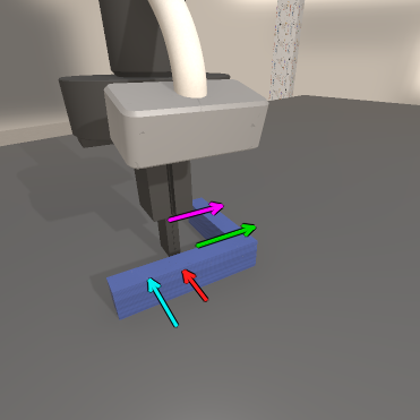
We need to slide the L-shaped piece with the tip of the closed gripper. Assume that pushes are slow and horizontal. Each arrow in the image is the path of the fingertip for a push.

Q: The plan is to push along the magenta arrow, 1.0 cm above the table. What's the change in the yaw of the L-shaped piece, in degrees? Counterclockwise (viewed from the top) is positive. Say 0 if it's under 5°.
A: -29
